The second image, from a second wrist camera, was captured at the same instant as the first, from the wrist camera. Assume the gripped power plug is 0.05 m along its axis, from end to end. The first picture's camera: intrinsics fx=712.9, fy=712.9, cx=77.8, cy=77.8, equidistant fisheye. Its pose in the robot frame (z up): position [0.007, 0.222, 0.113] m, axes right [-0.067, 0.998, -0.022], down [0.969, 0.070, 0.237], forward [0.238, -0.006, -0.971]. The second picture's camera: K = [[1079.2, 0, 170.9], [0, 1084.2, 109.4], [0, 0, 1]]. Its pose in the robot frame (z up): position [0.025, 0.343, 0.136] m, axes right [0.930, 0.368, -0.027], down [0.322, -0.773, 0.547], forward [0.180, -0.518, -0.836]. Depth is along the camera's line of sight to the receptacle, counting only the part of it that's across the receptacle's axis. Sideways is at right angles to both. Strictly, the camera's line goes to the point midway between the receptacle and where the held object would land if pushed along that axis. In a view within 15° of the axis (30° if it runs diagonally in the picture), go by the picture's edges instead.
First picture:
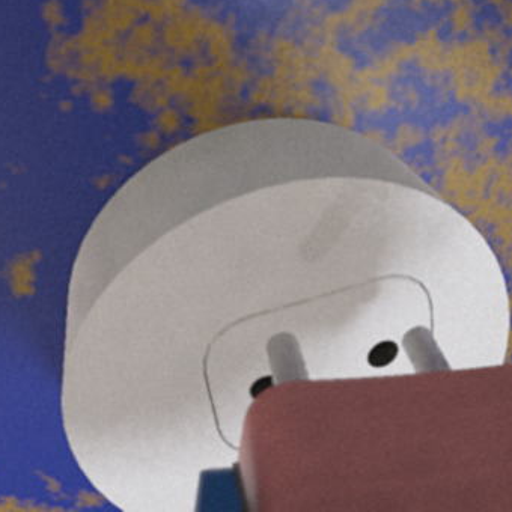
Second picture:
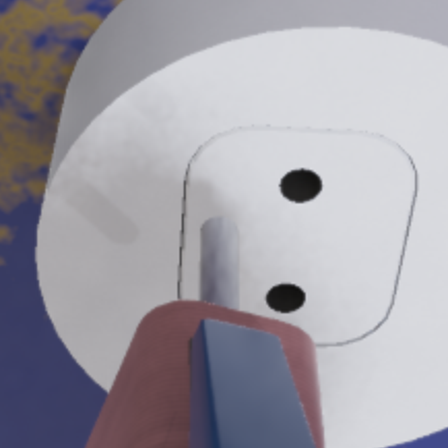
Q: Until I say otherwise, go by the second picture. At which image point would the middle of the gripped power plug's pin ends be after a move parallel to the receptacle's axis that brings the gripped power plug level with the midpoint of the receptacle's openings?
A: [194, 228]
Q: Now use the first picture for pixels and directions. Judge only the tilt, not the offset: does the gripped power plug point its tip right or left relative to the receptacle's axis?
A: right
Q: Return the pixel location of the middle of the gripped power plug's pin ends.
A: [350, 340]
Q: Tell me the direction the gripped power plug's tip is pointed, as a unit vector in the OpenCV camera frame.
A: [0.09, -0.25, 0.96]
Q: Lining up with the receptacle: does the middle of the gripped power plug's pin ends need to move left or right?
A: left
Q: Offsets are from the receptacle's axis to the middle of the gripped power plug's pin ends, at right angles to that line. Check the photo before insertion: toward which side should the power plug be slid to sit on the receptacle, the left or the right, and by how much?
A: The left, 5.1 mm
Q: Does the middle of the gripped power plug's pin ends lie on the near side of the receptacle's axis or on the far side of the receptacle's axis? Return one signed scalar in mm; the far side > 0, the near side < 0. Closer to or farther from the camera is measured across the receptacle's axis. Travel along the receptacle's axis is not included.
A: -12.0
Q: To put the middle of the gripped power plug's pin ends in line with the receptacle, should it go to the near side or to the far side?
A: far side
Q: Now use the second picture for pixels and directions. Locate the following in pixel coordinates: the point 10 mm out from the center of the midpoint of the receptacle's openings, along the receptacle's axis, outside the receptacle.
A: [298, 297]
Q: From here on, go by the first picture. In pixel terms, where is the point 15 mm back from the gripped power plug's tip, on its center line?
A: [379, 412]
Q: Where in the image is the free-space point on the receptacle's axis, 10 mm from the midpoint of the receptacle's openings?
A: [344, 412]
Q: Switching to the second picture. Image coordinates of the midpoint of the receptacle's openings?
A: [293, 244]
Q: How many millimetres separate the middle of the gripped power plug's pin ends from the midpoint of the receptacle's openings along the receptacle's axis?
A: 10.2 mm
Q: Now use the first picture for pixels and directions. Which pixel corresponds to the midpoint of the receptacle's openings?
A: [325, 372]
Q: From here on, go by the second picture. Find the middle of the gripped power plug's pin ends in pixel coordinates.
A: [194, 281]
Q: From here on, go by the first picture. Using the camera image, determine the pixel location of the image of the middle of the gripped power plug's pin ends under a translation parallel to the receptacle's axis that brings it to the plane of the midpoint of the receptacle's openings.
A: [328, 302]
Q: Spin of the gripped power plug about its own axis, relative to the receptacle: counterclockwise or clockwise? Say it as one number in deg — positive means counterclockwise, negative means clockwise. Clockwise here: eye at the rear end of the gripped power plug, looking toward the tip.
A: -15
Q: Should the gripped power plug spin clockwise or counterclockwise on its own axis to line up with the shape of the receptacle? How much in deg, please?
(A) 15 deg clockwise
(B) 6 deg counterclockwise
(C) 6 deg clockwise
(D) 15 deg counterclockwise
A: D
